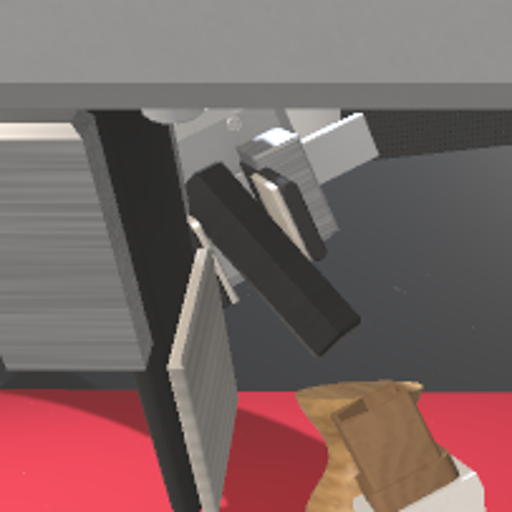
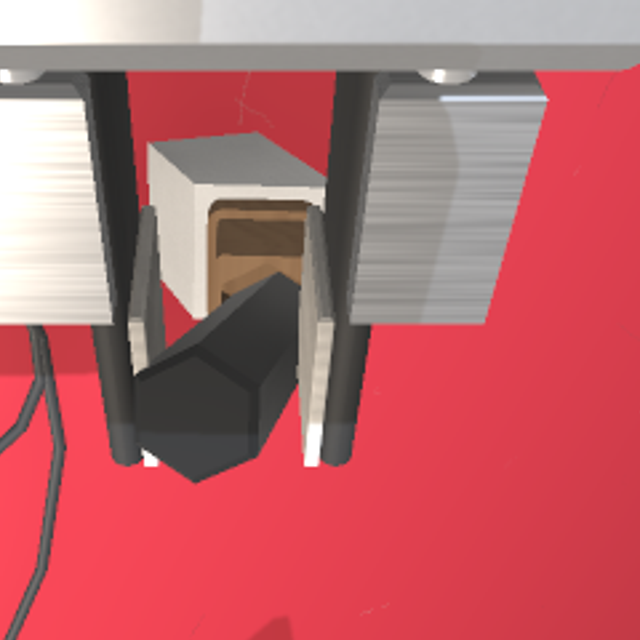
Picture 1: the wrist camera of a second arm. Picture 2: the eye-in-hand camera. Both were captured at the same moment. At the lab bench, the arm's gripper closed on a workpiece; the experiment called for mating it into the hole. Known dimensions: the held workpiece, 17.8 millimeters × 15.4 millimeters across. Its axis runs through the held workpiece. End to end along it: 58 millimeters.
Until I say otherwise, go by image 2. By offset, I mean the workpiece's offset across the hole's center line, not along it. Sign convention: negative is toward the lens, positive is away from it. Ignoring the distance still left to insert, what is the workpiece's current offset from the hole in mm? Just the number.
-6.3
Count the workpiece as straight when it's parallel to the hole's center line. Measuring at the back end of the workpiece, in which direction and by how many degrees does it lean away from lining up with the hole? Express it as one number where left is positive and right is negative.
+11°
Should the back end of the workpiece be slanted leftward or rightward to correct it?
It should be slanted rightward.
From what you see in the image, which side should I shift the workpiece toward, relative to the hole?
The left
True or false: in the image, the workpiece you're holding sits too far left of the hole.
False
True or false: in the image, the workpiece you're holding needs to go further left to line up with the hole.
True
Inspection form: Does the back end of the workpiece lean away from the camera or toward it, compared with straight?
The back end leans 17° toward the camera.
